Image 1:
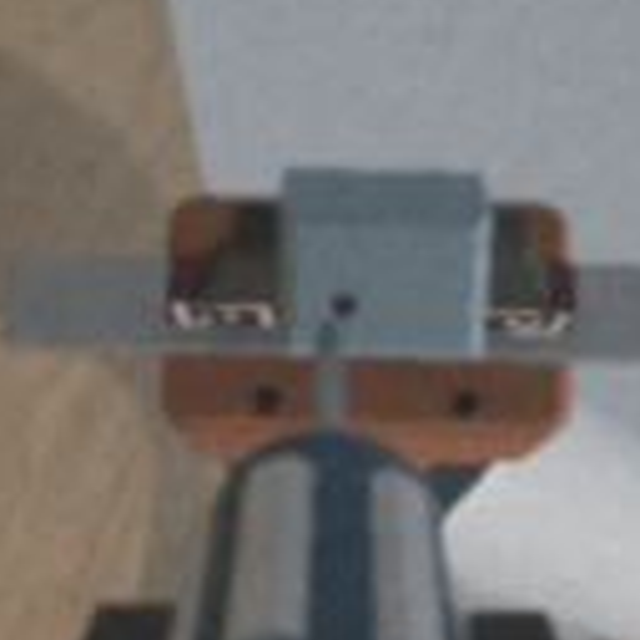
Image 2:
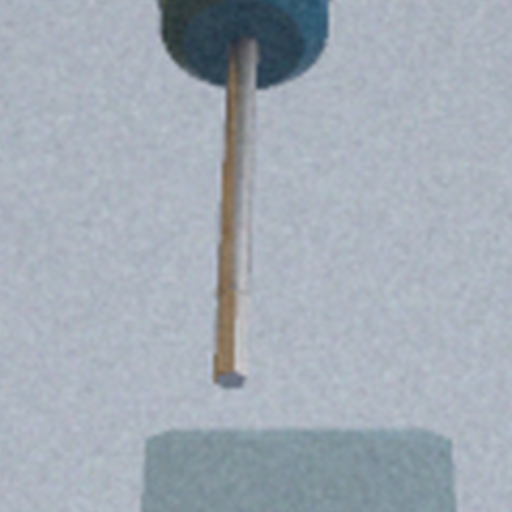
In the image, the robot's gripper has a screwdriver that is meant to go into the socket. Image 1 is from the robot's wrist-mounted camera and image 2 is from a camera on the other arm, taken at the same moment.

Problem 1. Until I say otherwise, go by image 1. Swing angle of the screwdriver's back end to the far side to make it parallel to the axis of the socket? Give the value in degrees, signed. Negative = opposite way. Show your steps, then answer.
If it were straight, the screwdriver would be seen about 23° from end-on
It's seen about 20° from end-on
Its back end leans 23 - 20 = 3° to the near side, so its tip points to the far side
=> +3
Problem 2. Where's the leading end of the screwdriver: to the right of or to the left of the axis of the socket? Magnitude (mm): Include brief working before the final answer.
Tip at (330, 329), socket at (341, 306)
Gap along the axis ≈ 8.6 mm
Pushed straight in, it lands at (330, 303)
Its miss has a component of 11.3 px left
Scale that way ≈ 7.9 px/mm
Offset = 11.3 / 7.9 = 1.4 mm
=> Left, 1.4 mm
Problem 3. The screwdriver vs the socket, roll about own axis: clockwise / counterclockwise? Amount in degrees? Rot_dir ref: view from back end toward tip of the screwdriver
Can't tell exactly from this view: probably between 45 degrees clockwise and 2 degrees counterclockwise. I'd look again from closer, or from another side.
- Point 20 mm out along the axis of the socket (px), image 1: (341, 372)
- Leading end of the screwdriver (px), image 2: (229, 381)
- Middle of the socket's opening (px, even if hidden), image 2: (242, 458)
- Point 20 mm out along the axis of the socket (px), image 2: (247, 282)
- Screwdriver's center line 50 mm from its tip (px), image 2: (243, 40)
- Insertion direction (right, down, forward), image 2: [0.00, 0.88, -0.48]
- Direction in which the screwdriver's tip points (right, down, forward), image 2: [0.00, 0.85, -0.52]
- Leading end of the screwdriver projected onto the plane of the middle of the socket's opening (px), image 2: (227, 460)
